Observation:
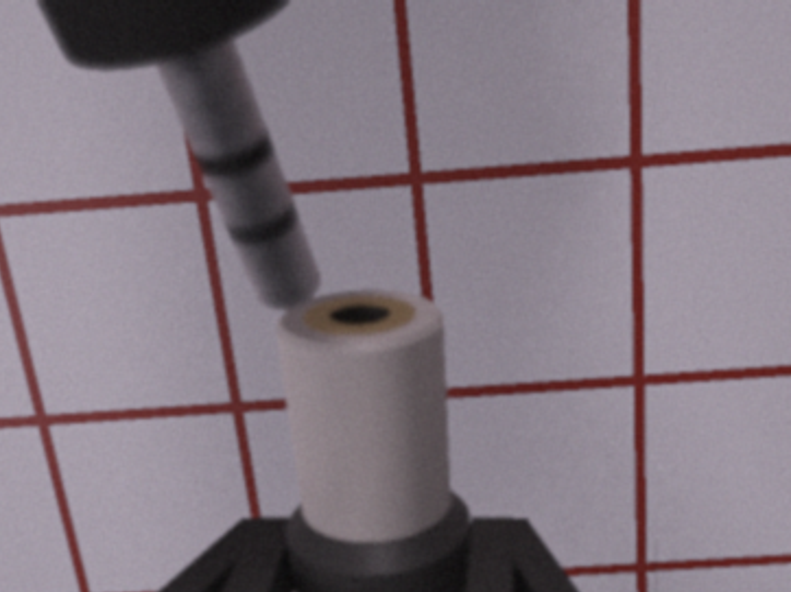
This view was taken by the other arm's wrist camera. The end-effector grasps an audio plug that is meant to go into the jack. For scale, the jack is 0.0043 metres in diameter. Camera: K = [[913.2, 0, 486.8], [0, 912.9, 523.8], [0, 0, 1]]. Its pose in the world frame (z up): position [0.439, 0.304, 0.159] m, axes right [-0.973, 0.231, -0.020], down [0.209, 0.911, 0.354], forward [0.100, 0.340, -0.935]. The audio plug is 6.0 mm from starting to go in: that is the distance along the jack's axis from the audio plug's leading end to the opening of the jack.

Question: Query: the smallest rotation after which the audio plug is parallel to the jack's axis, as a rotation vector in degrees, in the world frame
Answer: [15, -5, -9]
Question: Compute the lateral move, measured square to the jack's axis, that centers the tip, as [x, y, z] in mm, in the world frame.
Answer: [-1.8, -2.5, -13.4]
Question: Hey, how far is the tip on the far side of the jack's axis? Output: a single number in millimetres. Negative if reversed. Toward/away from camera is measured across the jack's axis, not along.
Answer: -13
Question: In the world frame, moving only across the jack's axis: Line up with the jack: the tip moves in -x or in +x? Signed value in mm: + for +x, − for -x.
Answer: -2
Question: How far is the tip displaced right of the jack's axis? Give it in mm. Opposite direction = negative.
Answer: -4
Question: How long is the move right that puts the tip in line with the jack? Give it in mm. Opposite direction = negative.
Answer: 4
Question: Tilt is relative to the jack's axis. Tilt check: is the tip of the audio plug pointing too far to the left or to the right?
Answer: right
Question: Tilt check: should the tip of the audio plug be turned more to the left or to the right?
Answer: left
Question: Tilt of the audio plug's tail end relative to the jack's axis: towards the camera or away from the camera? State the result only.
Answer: Towards
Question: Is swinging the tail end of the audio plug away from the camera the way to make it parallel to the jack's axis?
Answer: Yes
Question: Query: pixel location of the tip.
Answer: [292, 296]
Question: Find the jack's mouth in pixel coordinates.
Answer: [359, 315]
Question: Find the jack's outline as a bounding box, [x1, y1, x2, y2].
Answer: [328, 304, 390, 326]
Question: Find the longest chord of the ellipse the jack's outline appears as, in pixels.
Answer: 62 px
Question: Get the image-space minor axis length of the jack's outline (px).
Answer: 21 px
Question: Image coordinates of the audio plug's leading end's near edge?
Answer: [294, 308]
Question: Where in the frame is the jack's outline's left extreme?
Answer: [328, 317]
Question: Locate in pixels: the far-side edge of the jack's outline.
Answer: [358, 304]
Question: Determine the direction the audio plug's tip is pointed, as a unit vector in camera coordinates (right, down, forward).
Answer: [0.17, 0.65, 0.74]
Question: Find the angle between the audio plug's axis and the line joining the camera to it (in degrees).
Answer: 59°
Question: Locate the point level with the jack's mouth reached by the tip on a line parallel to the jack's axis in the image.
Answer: [306, 399]
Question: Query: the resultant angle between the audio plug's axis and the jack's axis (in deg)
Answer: 18°
